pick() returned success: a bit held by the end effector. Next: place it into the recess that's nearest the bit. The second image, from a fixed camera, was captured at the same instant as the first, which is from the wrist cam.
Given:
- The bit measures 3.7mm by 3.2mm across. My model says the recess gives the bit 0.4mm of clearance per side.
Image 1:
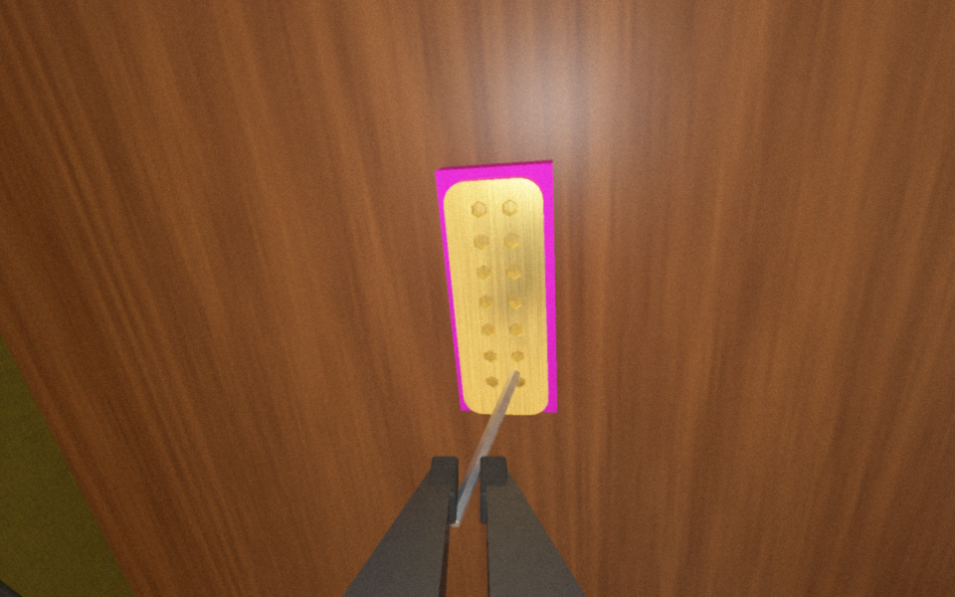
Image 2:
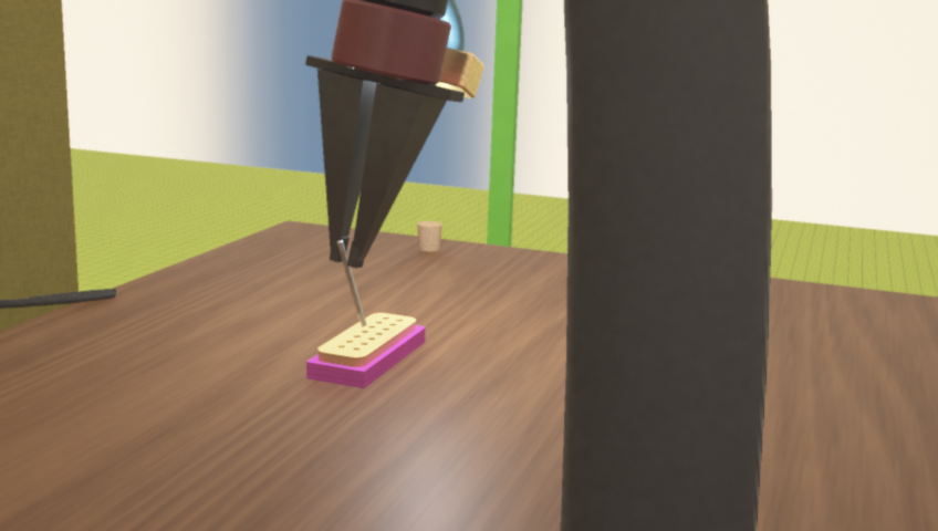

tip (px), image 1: (515, 373)
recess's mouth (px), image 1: (517, 357)
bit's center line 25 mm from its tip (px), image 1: (492, 428)
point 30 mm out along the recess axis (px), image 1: (511, 406)
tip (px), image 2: (364, 326)
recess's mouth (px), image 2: (364, 343)
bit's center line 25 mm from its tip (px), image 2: (353, 288)
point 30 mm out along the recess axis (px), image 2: (364, 296)
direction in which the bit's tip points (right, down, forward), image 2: [0.23, 0.92, 0.33]
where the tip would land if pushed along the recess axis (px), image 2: (364, 343)
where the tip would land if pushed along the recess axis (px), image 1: (517, 357)
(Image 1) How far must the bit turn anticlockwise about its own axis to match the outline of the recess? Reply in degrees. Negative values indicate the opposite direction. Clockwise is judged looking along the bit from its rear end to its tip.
4
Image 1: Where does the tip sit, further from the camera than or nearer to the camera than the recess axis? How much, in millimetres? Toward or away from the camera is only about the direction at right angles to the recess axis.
0.0 mm
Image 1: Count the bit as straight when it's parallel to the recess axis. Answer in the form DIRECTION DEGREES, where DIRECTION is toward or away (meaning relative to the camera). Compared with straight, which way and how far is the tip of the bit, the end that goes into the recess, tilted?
toward 12
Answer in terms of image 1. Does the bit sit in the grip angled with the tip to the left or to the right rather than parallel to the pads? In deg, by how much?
20° right
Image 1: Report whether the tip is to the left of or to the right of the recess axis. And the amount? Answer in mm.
0.0 mm
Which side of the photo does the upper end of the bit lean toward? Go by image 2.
The left.
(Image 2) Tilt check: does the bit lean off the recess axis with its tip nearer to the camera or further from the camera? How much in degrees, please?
4° further
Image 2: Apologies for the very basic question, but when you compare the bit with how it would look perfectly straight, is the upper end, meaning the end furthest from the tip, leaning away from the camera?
No
